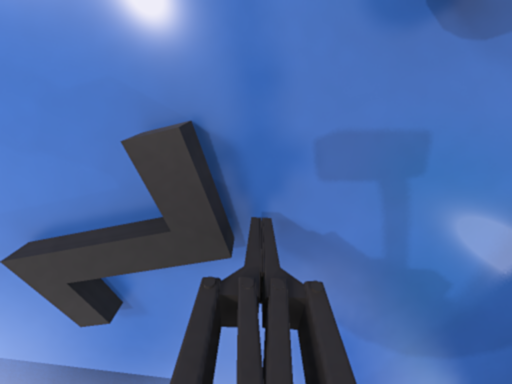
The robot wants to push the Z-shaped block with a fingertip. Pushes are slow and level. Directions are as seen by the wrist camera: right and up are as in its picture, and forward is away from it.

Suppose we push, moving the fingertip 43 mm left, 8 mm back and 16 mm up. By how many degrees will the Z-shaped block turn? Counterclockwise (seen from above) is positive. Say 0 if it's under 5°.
9
